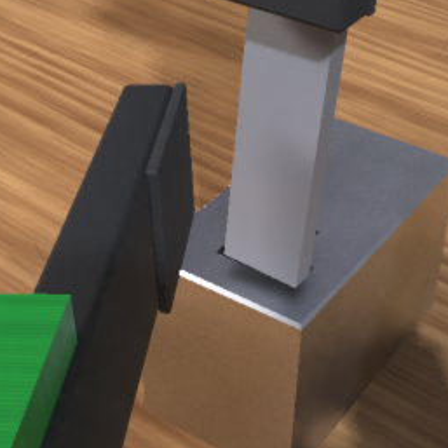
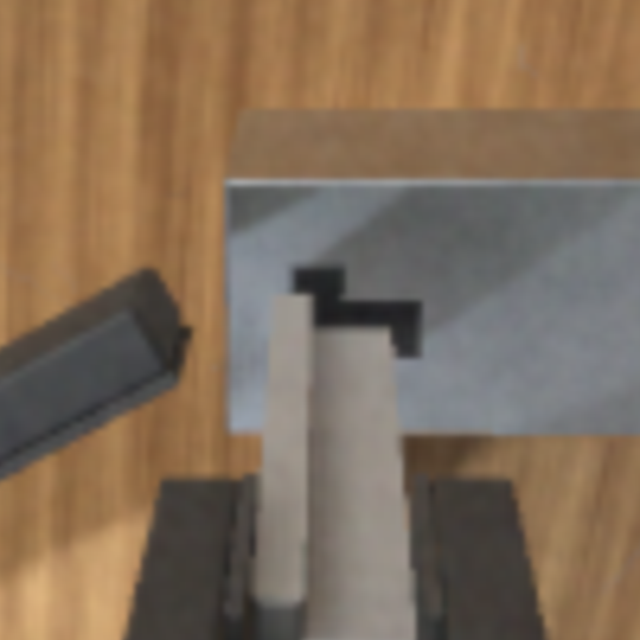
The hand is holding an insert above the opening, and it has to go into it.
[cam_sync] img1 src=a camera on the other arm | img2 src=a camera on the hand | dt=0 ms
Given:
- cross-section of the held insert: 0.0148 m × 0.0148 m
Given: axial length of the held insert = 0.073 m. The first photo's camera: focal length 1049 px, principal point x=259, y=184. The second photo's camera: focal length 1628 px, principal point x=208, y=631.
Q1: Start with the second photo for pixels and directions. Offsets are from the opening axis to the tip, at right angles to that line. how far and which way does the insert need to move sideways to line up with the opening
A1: 3.1 mm right
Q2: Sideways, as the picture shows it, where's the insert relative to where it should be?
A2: Too far left
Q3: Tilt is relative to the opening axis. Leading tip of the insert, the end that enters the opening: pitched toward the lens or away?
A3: Toward the lens
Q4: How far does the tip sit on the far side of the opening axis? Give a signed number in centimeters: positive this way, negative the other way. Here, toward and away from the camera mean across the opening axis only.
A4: 0.20
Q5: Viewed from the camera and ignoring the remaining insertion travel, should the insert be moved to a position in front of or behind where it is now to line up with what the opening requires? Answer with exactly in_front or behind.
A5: in_front
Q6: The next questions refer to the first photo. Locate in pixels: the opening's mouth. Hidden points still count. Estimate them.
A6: x=279, y=246
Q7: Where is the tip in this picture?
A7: x=280, y=252
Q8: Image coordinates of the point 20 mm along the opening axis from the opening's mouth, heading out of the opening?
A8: x=285, y=154
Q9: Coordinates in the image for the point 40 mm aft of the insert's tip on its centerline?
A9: x=307, y=57
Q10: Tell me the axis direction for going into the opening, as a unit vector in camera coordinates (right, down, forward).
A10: [-0.04, 0.83, 0.56]
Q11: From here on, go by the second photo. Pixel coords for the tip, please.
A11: x=331, y=348
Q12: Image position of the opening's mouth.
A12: x=356, y=329
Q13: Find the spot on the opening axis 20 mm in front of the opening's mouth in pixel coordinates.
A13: x=357, y=386
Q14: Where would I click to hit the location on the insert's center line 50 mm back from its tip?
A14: x=333, y=541
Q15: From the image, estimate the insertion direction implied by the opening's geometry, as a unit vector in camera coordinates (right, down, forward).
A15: [0.07, -0.50, 0.87]
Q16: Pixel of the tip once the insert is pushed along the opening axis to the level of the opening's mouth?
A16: x=331, y=344
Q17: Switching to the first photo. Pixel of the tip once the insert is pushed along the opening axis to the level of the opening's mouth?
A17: x=280, y=258
